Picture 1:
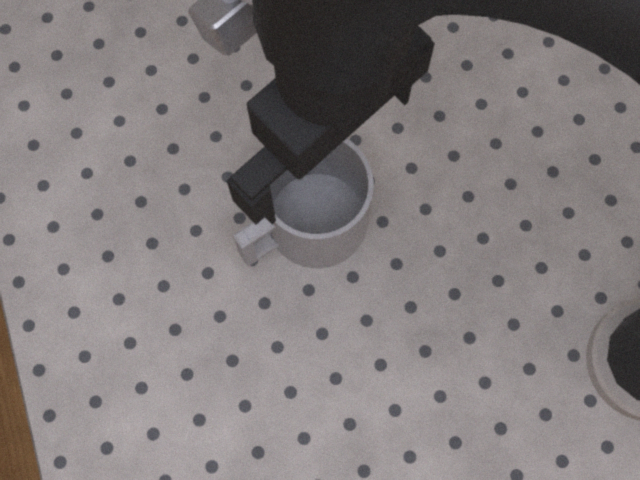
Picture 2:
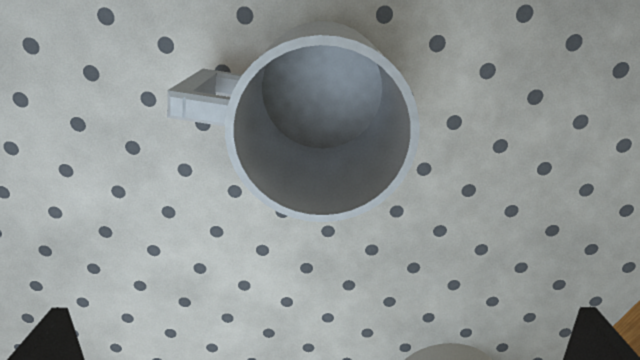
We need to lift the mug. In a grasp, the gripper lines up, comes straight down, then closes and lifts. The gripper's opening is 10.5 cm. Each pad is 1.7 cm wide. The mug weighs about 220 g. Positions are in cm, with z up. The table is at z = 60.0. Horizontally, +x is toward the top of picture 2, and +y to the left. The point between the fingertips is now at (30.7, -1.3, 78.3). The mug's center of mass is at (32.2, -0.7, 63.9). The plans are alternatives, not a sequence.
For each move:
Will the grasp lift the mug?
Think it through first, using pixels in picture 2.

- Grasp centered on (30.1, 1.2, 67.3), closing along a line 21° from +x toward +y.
Open fingertips: (217, 57) and (309, 255)
Their height above the table: 7.3 cm
Way in: clear.
The fingers overlap it by 1.8 cm from their tips.
Width at the pads: 4.8 cm
Once gripped, the pads press on it head-on.
Weight: about 220 g
Center of mass: (310, 104), 2.7 cm horizontally from the middle of where it's gripped
The pads can hold that.
Answer: Yes.

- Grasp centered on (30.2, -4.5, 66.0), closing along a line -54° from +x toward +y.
Open fingertips: (301, 209) and (484, 92)
Their height above the table: 6.0 cm
Way in: clear.
The fingers overlap it by 3.0 cm from their tips.
They meet a corner or a slope.
That's too steep for friction to hold.
Answer: No.
